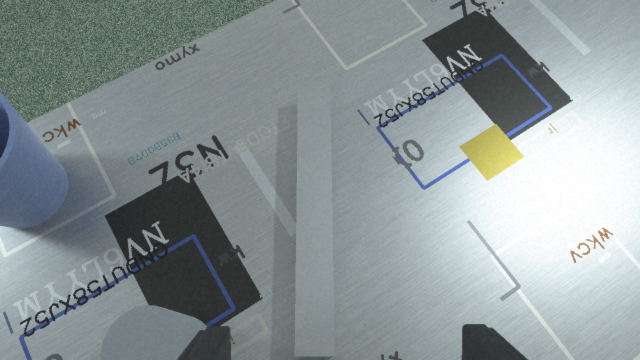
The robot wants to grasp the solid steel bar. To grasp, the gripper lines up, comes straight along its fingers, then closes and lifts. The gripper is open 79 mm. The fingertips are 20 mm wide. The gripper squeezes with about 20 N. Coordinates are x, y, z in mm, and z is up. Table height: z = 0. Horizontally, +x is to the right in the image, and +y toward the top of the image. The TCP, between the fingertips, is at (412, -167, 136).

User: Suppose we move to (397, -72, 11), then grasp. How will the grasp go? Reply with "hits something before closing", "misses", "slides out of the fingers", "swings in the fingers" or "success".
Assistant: success

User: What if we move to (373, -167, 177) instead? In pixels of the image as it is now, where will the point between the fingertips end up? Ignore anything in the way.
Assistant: (205, 358)

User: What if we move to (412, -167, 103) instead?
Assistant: (343, 357)

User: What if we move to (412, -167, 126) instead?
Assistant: (345, 357)
